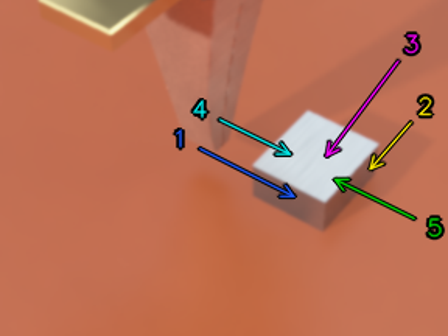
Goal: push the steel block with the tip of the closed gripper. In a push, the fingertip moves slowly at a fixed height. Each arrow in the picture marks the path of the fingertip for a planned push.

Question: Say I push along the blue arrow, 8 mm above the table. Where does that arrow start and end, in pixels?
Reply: From (199, 148) to (293, 196)

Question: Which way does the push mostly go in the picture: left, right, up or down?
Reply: right

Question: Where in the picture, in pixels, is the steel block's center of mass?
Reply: (315, 170)

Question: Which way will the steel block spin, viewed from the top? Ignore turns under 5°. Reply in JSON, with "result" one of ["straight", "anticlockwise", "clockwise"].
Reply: {"result": "anticlockwise"}
